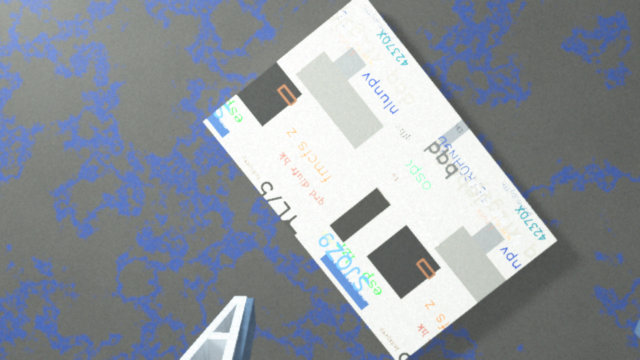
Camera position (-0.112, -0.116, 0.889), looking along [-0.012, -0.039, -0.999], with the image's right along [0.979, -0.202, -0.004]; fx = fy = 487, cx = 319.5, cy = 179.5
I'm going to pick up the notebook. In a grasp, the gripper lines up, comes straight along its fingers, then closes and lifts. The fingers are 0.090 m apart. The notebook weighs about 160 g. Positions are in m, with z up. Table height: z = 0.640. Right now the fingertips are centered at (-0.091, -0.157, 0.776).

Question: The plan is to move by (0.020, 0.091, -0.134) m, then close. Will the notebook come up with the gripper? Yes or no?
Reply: No
